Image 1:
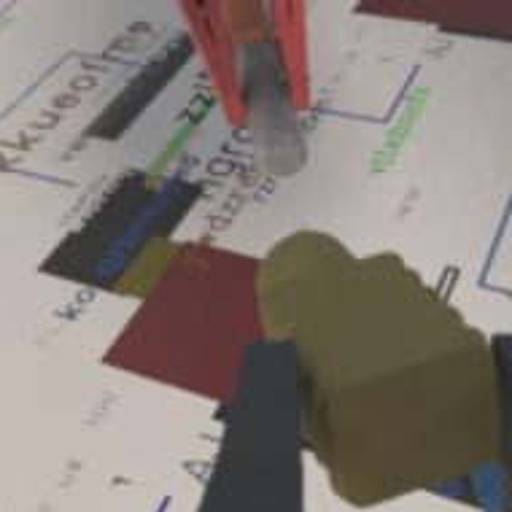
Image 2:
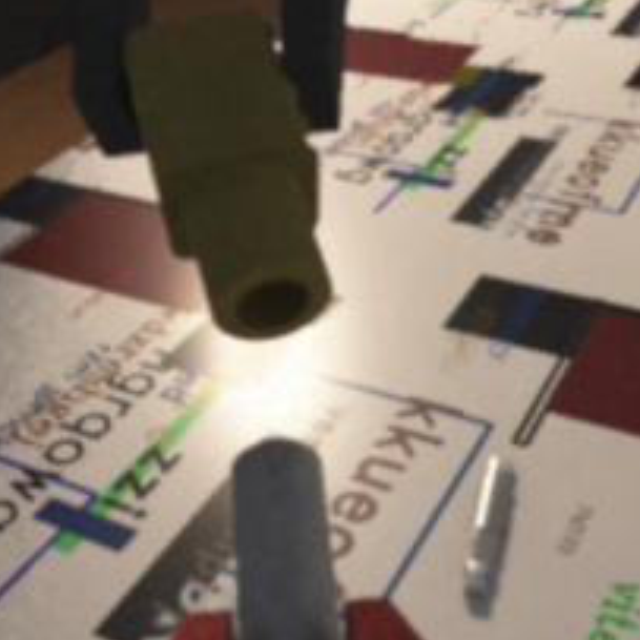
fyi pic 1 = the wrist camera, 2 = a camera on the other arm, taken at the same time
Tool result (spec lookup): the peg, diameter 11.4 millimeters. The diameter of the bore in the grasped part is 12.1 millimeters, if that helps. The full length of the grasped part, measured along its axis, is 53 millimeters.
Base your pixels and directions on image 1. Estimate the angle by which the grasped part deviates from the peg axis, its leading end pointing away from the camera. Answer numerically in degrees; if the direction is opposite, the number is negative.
9
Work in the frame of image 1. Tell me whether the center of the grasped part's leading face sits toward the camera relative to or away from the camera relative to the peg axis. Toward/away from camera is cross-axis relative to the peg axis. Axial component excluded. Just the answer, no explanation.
Away
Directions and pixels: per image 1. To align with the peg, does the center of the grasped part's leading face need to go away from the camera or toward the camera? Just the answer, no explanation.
Toward
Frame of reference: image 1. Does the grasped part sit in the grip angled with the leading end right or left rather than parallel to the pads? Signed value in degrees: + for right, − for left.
-15
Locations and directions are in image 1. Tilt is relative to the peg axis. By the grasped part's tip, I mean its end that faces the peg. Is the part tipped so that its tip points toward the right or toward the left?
Its tip points toward the left.
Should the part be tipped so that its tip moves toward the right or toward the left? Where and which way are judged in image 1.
Its tip should move toward the right.
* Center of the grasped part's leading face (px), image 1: x=305, y=278
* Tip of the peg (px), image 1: x=282, y=159
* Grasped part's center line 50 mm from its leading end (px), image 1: x=409, y=415
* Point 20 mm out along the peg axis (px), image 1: x=295, y=203
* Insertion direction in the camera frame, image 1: [-0.14, -0.50, 0.85]
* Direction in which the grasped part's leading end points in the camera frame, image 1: [-0.28, -0.31, 0.91]
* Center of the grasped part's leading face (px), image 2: x=273, y=305
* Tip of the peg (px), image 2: x=276, y=457
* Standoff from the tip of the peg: 34.8 mm
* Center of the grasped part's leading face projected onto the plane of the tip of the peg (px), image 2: x=289, y=491
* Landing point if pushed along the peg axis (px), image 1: x=282, y=190
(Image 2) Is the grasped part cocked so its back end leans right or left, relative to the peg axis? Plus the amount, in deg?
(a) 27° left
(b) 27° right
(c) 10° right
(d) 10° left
d
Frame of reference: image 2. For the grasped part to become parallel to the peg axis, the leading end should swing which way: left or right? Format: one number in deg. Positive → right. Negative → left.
-10
